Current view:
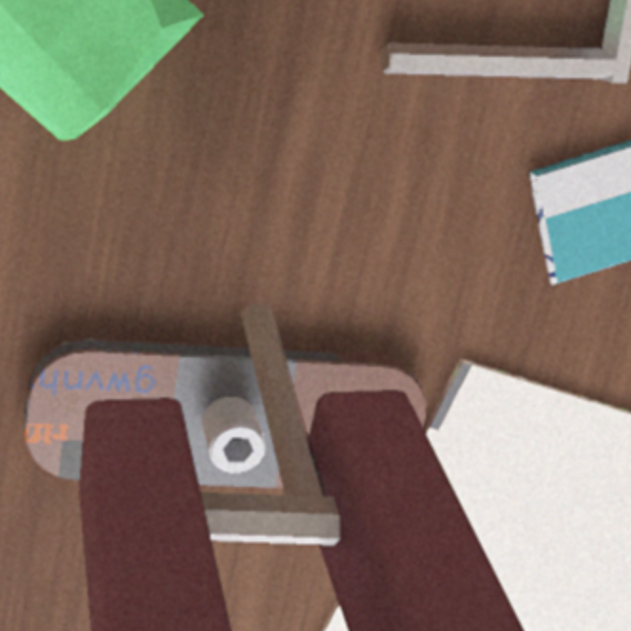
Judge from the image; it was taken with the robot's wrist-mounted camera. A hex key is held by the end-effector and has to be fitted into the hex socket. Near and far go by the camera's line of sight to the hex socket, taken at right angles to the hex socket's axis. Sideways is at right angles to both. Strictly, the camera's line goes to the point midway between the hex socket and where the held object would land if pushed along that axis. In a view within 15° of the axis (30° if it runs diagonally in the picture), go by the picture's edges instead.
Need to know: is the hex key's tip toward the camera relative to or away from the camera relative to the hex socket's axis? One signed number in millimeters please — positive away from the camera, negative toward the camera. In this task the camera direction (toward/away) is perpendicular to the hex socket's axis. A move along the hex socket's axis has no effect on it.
-18.9
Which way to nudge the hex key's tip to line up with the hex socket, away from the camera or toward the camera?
Away
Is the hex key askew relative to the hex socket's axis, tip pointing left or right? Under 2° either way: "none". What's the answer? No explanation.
Right
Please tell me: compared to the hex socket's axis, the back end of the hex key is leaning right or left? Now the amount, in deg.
Left, 6°
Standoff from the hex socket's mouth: 1.5 mm
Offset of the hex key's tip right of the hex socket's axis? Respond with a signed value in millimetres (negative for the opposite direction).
8.3
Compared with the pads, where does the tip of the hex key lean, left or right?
Right
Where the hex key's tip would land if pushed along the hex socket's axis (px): (254, 307)
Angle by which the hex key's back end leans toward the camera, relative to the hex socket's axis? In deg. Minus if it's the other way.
-3
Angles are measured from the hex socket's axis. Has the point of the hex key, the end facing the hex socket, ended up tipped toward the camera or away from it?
Toward the camera
